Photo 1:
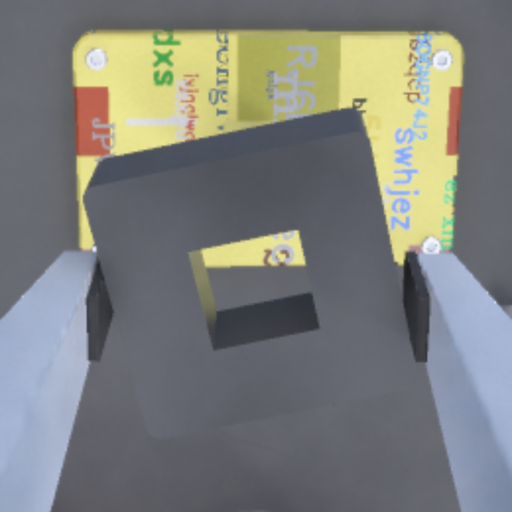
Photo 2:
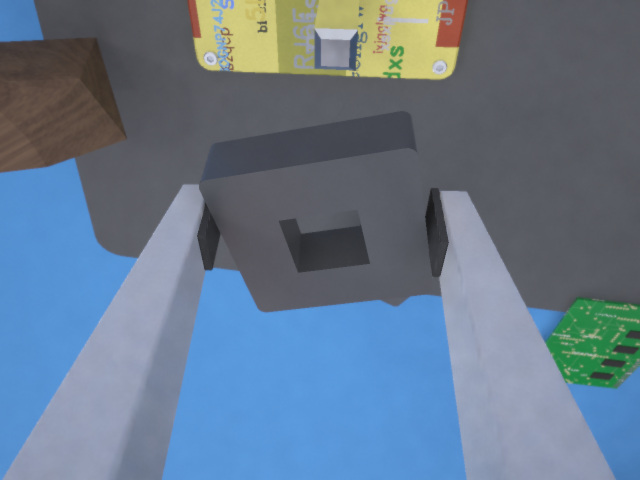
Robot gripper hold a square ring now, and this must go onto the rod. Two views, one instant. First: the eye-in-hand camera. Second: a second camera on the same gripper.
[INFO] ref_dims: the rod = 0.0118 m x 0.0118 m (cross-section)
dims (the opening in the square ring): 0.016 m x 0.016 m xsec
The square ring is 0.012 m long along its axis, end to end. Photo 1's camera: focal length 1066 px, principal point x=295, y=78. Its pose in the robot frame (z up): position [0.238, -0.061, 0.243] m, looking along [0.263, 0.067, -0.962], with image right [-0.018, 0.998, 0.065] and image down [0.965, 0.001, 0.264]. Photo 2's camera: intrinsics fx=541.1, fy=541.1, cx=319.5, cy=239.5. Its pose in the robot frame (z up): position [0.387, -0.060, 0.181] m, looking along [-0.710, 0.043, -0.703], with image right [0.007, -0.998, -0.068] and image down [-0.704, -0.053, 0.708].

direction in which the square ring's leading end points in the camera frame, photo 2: [0.03, -0.71, 0.70]
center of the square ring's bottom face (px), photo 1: x=255, y=255
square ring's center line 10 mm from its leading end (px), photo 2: x=326, y=235
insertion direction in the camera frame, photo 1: [-0.06, -0.26, 0.96]
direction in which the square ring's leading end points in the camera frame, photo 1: [-0.03, -0.26, 0.96]
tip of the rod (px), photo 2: x=335, y=53
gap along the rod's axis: 0.0505 m
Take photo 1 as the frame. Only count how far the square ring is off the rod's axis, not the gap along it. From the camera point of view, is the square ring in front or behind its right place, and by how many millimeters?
In front, 10.6 mm
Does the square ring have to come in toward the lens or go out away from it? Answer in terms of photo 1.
out
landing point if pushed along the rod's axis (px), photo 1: x=248, y=149
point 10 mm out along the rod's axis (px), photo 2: x=333, y=71
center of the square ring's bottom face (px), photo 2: x=327, y=203
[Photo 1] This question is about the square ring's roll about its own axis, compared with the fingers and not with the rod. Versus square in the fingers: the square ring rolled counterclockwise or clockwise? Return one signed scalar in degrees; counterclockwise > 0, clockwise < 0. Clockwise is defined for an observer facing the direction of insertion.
13
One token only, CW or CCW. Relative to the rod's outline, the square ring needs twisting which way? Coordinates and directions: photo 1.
CW
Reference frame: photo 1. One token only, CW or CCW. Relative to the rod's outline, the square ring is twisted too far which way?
CCW
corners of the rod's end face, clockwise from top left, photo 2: x=321, y=38, x=350, y=40, x=348, y=67, x=320, y=66
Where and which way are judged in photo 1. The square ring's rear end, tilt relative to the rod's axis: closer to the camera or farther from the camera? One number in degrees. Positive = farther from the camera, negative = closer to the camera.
0
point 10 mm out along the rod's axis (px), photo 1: x=254, y=217
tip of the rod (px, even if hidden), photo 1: x=252, y=197
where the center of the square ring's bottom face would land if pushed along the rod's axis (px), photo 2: x=337, y=88
